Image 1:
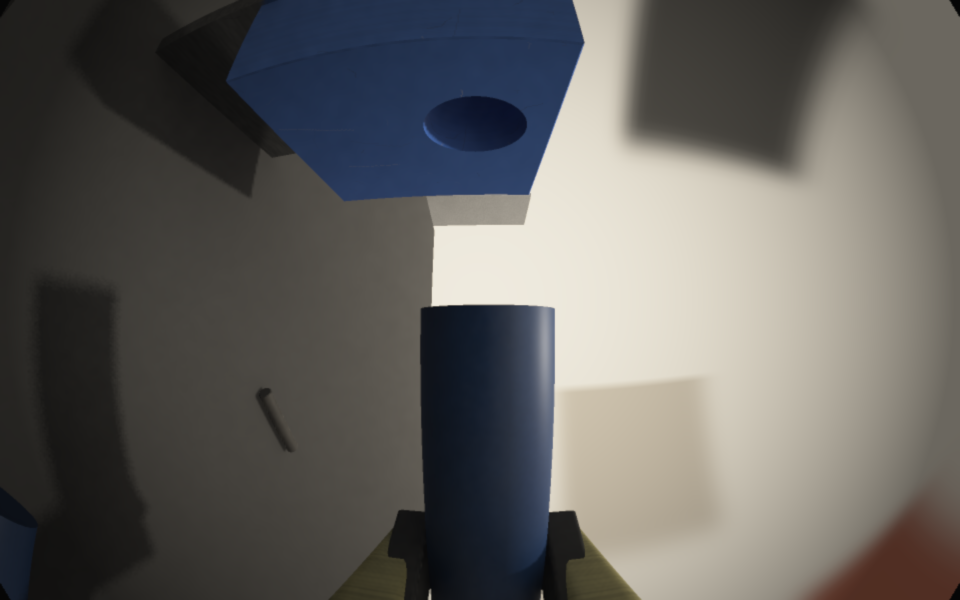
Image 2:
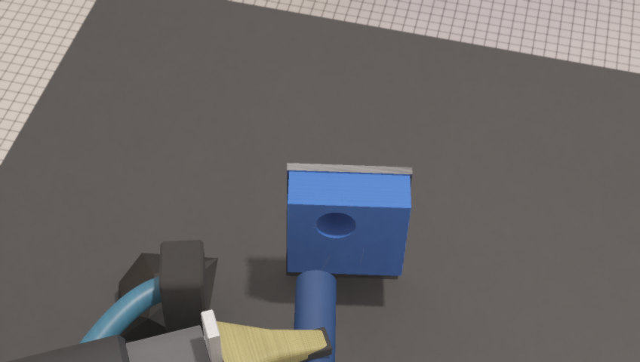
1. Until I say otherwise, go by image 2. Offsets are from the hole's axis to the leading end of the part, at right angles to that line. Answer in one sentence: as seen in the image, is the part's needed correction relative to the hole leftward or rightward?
Its needed correction is rightward.
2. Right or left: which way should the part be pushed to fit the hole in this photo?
It should be pushed to the right.
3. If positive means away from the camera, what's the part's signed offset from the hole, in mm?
-2.0 mm
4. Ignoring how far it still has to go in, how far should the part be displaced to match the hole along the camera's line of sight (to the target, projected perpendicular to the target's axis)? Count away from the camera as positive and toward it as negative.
+2.0 mm
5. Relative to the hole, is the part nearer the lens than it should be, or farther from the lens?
Nearer
